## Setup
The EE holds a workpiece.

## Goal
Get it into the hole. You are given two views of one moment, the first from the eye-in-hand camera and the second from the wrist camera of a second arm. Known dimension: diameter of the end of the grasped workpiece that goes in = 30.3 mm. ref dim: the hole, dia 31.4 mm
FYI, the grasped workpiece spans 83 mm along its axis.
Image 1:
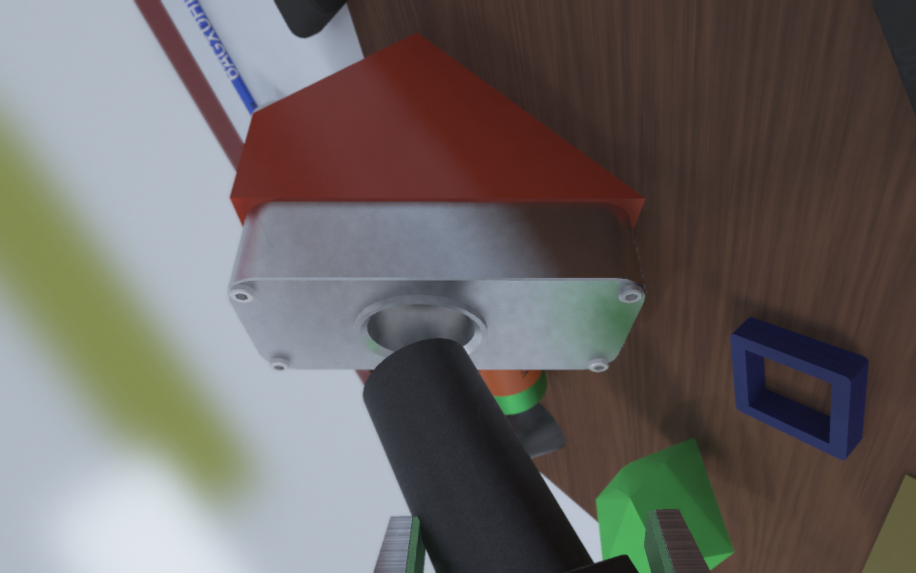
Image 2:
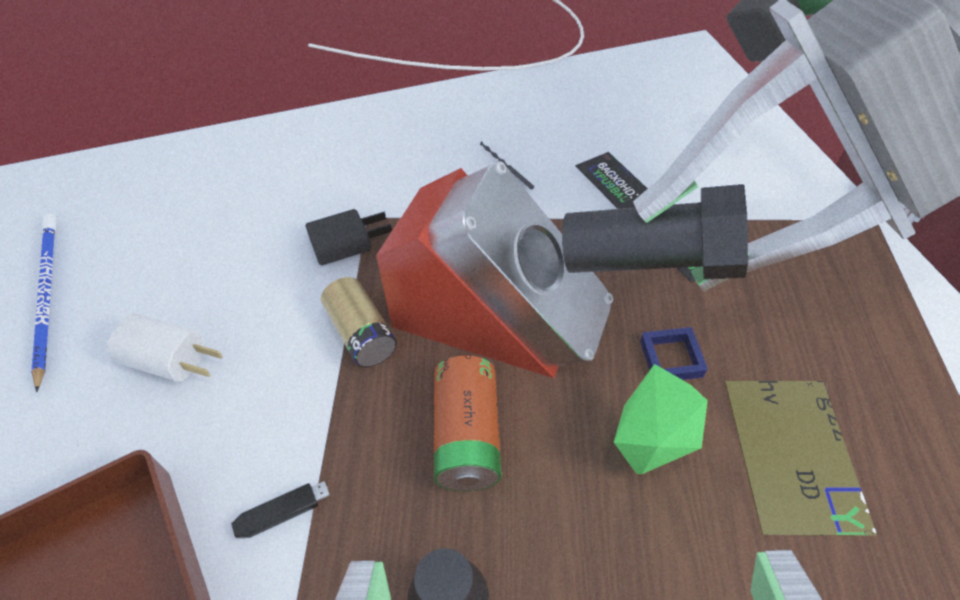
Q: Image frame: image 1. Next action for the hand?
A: Tilt the workpiece's tail end 24 degrees to the left and 13 degrees away from the viewer, pivoting on its leading end. Shift the workpiece 0.7 mm to the right and 4.9 mm away from the viewer. Then slide it straight in.
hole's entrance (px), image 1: (421, 336)
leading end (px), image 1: (416, 379)
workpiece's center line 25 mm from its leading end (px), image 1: (456, 455)
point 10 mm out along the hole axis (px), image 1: (419, 368)
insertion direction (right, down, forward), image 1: [0.00, -0.83, 0.56]
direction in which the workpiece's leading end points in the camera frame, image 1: [-0.42, -0.64, 0.64]
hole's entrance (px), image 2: (542, 258)
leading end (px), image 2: (568, 243)
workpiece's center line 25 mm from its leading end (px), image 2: (618, 239)
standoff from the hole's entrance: 15.6 mm
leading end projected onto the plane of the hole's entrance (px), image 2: (544, 250)
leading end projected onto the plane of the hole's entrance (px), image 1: (418, 328)
